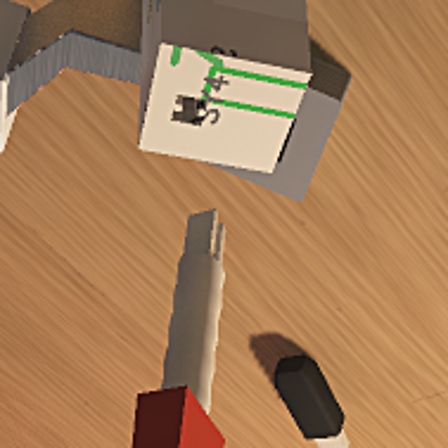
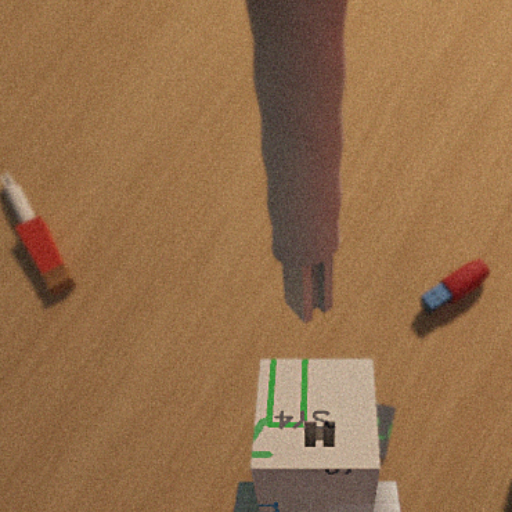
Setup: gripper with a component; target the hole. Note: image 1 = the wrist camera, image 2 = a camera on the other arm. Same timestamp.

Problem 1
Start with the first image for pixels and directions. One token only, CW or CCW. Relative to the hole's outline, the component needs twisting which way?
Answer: CW

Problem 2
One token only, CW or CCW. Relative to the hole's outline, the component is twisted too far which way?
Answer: CCW

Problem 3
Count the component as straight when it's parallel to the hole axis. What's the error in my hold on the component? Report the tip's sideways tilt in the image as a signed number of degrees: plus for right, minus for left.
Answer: 6°

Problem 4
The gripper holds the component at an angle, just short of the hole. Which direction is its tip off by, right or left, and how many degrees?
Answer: Right, 6 degrees

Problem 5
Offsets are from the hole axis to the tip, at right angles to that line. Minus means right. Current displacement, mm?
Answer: -2.7 mm

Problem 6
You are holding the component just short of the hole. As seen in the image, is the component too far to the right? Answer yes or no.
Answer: Yes
